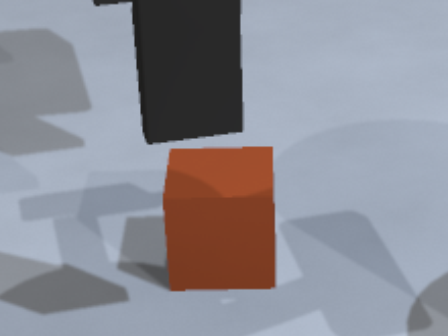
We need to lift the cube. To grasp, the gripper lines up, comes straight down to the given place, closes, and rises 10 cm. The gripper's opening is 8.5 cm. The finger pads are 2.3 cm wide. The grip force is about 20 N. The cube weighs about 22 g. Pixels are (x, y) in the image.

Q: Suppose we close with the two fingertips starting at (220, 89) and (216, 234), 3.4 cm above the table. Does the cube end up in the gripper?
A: No
